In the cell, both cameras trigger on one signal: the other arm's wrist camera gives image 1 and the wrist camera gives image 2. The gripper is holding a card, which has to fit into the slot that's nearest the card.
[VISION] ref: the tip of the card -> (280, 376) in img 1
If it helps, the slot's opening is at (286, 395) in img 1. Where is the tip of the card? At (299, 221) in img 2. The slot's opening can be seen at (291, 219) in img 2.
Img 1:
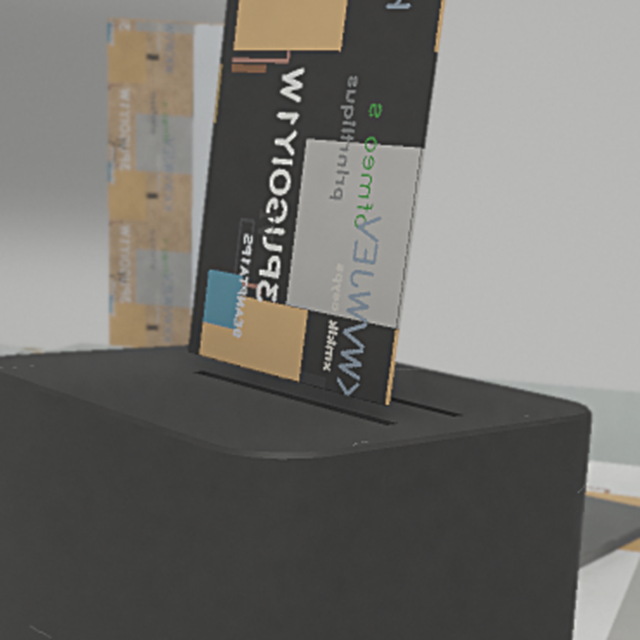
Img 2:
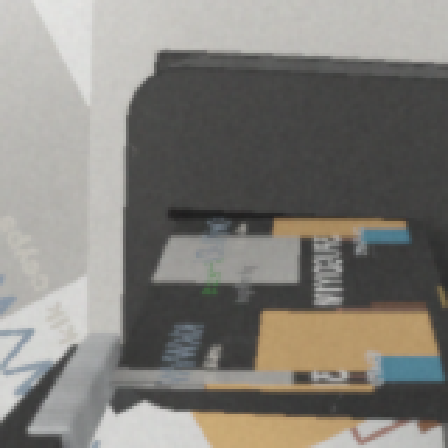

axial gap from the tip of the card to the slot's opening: 3.1 mm
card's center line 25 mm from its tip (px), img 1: (298, 234)
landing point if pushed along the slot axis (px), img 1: (279, 394)

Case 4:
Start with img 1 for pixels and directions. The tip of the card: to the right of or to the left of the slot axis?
left
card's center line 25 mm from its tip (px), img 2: (297, 257)
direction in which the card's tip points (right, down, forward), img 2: [0.02, -0.29, 0.96]

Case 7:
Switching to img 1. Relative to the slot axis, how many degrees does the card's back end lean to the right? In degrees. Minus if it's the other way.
5
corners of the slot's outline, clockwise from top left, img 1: (191, 372), (204, 371), (399, 423), (386, 425)
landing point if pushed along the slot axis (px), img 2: (299, 219)

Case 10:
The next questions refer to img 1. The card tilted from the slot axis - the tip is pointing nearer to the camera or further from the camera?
nearer

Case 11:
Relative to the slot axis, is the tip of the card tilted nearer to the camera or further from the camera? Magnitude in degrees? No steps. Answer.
3 degrees nearer

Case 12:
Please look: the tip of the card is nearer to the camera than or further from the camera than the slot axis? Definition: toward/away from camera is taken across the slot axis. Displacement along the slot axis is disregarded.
further
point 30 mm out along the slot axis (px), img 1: (291, 222)
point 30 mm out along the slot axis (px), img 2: (291, 248)

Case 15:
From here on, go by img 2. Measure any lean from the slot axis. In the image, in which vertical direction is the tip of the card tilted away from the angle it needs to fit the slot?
Up
